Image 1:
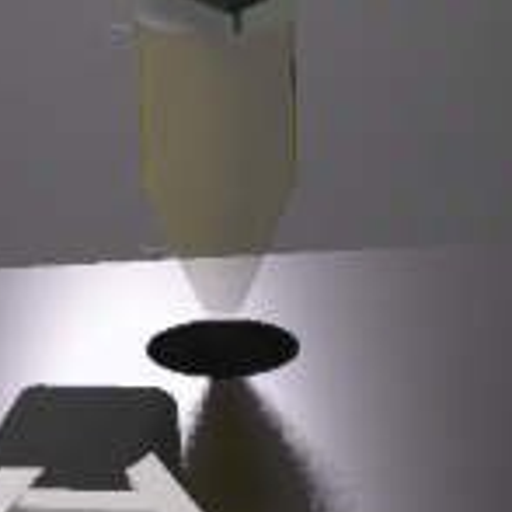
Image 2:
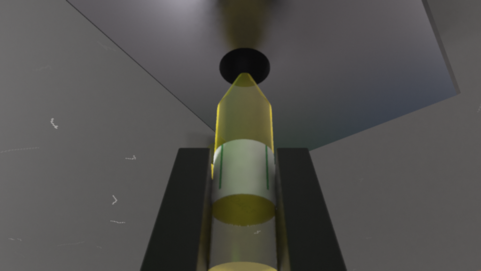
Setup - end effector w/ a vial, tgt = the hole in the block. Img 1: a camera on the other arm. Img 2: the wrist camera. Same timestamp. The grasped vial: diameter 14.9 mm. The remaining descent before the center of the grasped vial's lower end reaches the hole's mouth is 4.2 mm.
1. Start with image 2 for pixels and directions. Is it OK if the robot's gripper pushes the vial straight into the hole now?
Yes. It's lined up and straight, so slide it straight in.
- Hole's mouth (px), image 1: (222, 347)
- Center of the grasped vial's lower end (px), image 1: (222, 308)
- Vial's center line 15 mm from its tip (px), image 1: (218, 164)
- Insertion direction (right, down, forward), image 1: [0.00, 0.90, 0.43]
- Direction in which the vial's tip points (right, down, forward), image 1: [0.00, 0.91, 0.42]
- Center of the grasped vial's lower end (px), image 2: (244, 77)
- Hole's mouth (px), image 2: (244, 68)
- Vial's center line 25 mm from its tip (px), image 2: (244, 143)
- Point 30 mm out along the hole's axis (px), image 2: (244, 146)
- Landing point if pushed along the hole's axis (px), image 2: (244, 68)
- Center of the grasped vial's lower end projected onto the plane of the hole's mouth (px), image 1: (222, 347)
